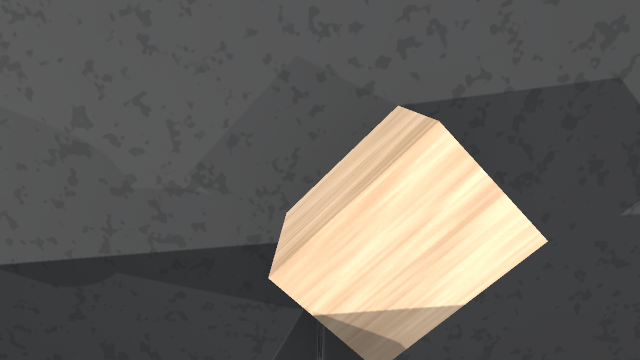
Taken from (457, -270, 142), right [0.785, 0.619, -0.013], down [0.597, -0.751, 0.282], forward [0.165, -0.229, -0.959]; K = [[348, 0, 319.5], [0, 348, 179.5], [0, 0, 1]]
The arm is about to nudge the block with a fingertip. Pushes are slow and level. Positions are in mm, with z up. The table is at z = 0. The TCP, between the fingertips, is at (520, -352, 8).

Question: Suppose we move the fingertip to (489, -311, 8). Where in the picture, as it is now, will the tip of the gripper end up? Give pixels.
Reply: (322, 210)

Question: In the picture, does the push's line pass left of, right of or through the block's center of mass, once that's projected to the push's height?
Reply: Left of it

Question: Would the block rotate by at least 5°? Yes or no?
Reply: Yes

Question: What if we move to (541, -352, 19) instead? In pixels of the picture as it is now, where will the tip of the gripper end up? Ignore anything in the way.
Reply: (357, 357)

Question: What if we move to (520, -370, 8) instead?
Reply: (296, 341)
